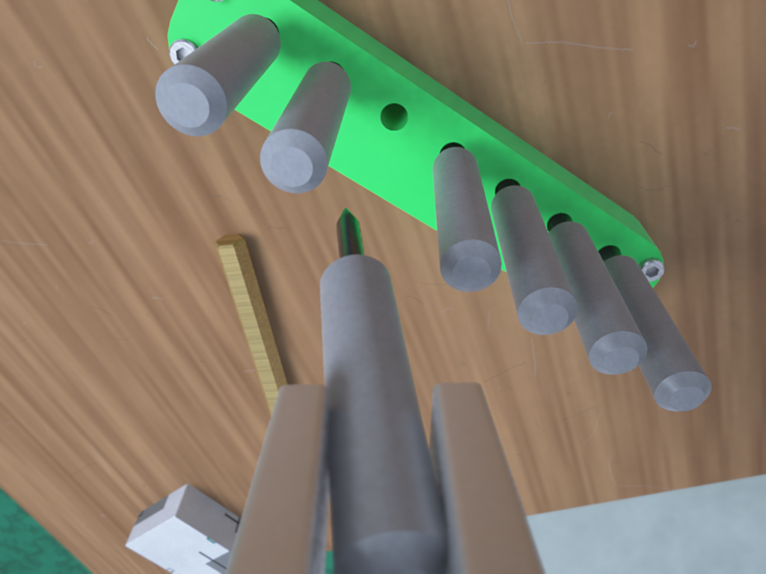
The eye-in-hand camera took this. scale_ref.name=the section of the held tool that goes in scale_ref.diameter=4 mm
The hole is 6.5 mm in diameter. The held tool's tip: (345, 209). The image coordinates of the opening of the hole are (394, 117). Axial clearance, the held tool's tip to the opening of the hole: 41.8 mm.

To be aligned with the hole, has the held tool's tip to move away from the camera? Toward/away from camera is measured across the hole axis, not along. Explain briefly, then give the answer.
Tip at (345, 209), hole at (394, 117)
Gap along the axis ≈ 41.8 mm
Pushed straight in, it lands at (362, 130)
Its miss has a component of 18.6 px away from the camera
Scale that way ≈ 4.2 px/mm
Offset = 18.6 / 4.2 = 4.4 mm
Answer: no
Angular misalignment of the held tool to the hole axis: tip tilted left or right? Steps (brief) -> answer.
Tip at (345, 209)
50 mm back along its center line: (374, 423)
If it were straight, that would be at (302, 416)
The difference has a component of 72.0 px right
At about 9.3 px/mm, that's 72.0 / 9.3 = 7.7 mm
Its tail end leans asin(7.7 / 50) = 9° that way, so its tip points left
Answer: left
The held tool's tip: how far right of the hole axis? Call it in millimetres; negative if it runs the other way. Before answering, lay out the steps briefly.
Tip at (345, 209), hole at (394, 117)
Gap along the axis ≈ 41.8 mm
Pushed straight in, it lands at (362, 130)
Its miss has a component of 29.9 px left
Scale that way ≈ 4.27 px/mm
Offset = 29.9 / 4.27 = 7.0 mm
Answer: -7.0
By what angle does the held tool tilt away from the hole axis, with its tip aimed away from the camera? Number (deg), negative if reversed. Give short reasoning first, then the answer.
If it were straight, the held tool would be seen about 27° from end-on
It's seen about 28° from end-on
Its tail end leans 28 - 27 = 1° away from the camera, so its tip points toward the camera
Answer: -1
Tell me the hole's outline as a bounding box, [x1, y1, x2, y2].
[380, 103, 408, 130]
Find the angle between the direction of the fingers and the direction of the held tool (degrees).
6°
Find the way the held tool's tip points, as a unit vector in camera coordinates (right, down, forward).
[-0.11, -0.57, 0.81]
